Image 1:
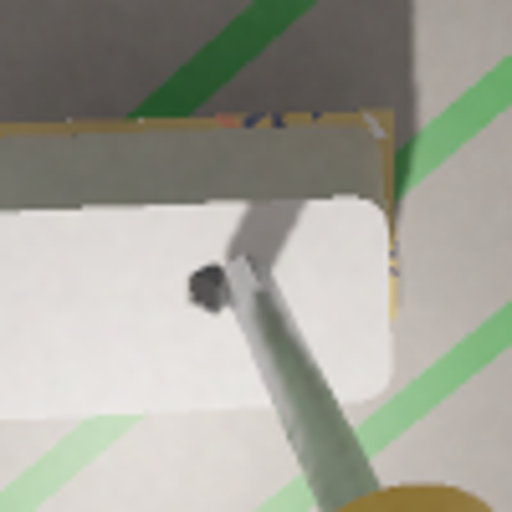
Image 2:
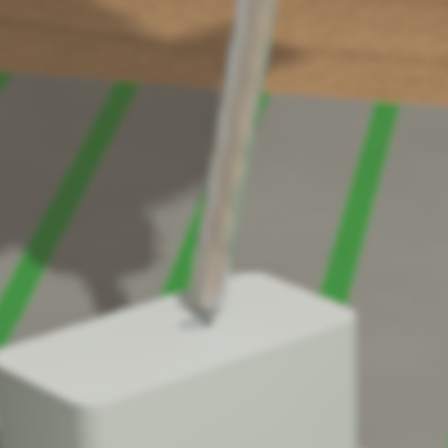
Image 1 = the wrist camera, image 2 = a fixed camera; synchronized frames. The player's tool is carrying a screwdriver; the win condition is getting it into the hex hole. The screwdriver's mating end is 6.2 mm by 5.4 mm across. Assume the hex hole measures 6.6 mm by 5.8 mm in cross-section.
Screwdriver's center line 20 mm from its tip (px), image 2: [227, 179]
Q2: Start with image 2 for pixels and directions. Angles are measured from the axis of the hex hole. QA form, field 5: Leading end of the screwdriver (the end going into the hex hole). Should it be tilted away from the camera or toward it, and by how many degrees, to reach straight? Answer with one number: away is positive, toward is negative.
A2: 8°
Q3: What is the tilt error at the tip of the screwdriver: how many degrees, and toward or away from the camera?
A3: 8° toward the camera
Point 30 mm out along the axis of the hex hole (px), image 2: [187, 130]
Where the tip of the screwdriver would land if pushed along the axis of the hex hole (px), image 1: [244, 272]
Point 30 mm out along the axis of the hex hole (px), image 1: [195, 418]
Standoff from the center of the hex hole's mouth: 0.7 mm
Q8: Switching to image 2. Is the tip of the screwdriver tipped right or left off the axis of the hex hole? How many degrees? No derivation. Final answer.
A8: 12° left
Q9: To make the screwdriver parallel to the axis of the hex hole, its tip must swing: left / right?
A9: Right
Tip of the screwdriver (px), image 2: [205, 306]
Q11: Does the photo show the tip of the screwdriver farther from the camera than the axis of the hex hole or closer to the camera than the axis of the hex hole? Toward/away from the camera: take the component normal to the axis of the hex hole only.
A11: Farther
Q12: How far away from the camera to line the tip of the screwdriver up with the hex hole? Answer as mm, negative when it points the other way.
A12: -3.9
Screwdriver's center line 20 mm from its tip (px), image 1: [281, 353]
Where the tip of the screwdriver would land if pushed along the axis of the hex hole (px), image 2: [206, 311]
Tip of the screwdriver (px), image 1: [244, 274]
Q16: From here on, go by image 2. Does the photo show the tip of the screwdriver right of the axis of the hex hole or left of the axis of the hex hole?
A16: Right
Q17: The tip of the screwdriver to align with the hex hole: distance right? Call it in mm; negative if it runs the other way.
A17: -1.8
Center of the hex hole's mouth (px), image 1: [213, 288]
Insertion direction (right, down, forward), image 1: [-0.10, -0.31, 0.95]
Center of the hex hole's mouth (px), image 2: [195, 320]
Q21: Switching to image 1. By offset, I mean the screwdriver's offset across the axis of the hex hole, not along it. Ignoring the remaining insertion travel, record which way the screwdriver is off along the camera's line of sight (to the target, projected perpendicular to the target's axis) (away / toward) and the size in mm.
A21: Toward, 2.5 mm
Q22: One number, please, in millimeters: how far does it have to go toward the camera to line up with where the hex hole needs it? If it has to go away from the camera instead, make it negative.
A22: -2.5 mm
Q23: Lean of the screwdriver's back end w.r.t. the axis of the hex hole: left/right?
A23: Right
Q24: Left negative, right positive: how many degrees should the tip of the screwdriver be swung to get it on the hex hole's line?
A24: 14°
